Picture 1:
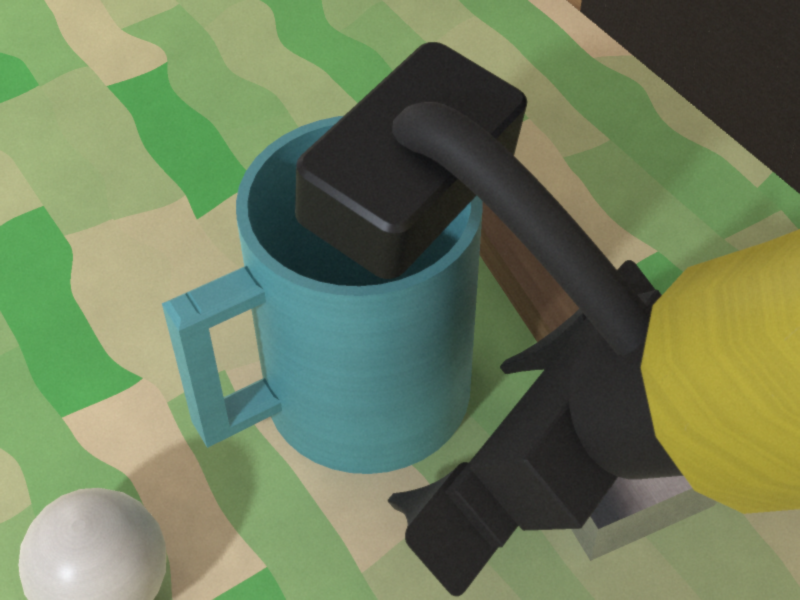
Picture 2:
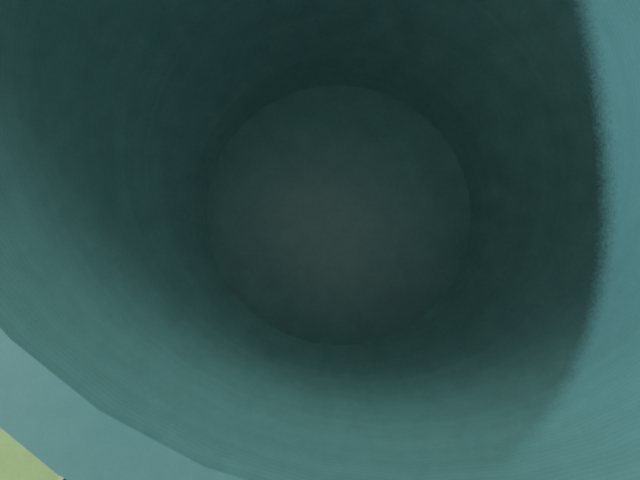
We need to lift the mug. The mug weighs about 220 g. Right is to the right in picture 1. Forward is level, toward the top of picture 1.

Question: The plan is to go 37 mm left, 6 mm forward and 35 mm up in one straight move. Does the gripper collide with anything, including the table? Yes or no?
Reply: Yes
